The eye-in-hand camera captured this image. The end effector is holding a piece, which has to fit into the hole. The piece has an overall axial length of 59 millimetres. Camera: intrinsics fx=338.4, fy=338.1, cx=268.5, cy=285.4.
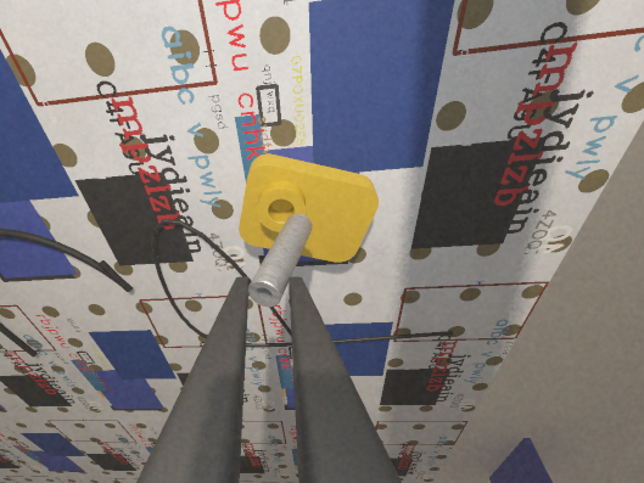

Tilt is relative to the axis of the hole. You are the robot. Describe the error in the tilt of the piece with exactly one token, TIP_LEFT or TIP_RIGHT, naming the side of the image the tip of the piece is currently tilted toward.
TIP_RIGHT

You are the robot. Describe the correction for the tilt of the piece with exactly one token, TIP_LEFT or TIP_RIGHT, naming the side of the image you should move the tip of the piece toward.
TIP_LEFT

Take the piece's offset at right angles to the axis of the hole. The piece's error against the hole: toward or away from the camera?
Toward

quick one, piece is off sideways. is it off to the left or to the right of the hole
to the right
